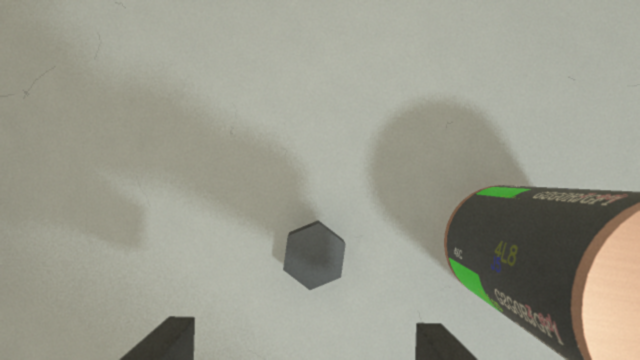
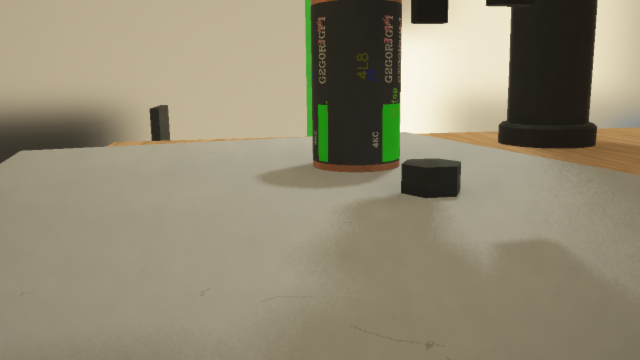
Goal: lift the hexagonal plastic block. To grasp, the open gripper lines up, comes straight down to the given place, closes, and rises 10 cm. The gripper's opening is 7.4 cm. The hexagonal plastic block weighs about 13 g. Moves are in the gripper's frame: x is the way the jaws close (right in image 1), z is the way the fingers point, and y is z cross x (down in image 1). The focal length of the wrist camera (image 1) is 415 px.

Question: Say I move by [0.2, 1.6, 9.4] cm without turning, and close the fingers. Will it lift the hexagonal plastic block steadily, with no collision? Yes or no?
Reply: No

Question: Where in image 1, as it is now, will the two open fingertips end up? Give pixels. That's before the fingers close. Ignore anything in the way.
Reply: [244, 307] and [376, 311]

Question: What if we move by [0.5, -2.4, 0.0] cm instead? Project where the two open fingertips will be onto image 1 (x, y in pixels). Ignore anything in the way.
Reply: [211, 277] and [431, 283]
